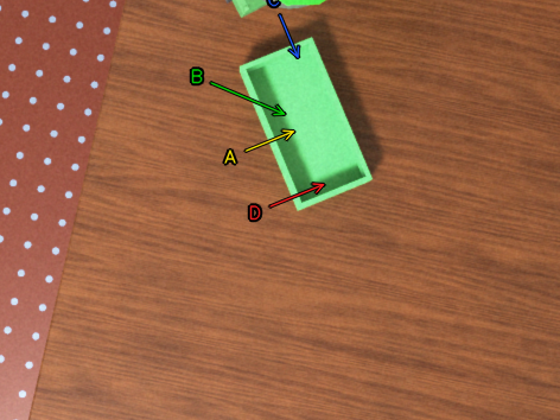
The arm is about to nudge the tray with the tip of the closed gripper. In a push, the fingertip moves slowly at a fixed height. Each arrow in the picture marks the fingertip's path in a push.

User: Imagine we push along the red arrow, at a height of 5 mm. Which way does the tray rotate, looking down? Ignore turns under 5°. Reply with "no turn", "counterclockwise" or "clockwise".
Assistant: counterclockwise
